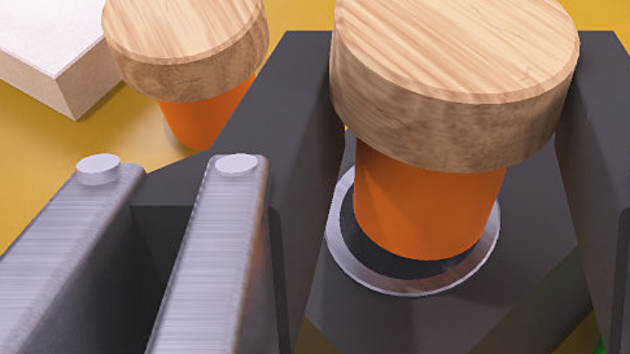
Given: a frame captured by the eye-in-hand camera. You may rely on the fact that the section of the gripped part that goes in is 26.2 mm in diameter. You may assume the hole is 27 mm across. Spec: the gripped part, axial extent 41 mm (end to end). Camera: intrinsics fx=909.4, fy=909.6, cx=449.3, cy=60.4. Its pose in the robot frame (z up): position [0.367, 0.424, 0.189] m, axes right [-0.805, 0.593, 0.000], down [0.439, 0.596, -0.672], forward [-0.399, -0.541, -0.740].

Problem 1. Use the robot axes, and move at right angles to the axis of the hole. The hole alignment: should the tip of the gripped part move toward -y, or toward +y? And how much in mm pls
-y, 4.5 mm
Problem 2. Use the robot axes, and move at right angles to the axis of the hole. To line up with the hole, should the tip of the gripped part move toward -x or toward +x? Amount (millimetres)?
-x, 1.0 mm
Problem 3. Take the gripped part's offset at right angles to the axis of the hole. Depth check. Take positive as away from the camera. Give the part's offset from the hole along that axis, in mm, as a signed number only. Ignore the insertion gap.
-4.3
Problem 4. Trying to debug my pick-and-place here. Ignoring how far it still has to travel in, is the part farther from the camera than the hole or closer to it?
Closer
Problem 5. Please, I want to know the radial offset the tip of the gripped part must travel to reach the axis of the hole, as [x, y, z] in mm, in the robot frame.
[-1.0, -4.5, 0.0]
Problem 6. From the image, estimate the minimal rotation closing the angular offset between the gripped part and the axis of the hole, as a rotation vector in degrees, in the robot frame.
[-2, 13, 0]
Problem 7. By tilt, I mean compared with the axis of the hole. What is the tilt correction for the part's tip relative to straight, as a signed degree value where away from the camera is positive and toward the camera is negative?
+9°
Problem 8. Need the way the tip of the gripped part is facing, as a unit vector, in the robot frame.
[0.23, 0.04, -0.97]
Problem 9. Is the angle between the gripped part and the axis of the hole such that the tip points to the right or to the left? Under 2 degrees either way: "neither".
left
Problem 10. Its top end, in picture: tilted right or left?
right
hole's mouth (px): (412, 214)
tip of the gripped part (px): (420, 206)
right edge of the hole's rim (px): (484, 210)
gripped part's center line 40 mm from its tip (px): (458, 23)
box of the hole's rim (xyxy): [339, 156, 484, 279]
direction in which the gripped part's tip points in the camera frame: [-0.16, 0.78, 0.61]
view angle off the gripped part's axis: 43 degrees
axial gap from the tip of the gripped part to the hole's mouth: 9.1 mm
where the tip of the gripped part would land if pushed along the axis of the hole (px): (421, 234)
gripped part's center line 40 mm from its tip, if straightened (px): (414, 51)
